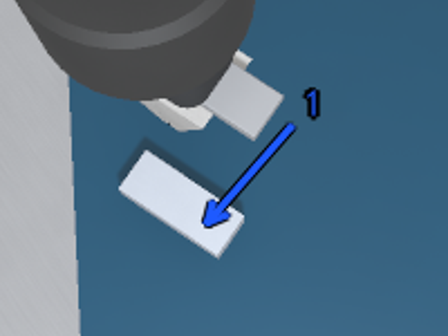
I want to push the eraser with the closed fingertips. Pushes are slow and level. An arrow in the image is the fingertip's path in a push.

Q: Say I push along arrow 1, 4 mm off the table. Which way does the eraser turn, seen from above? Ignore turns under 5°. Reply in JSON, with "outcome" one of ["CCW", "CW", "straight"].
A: {"outcome": "CW"}
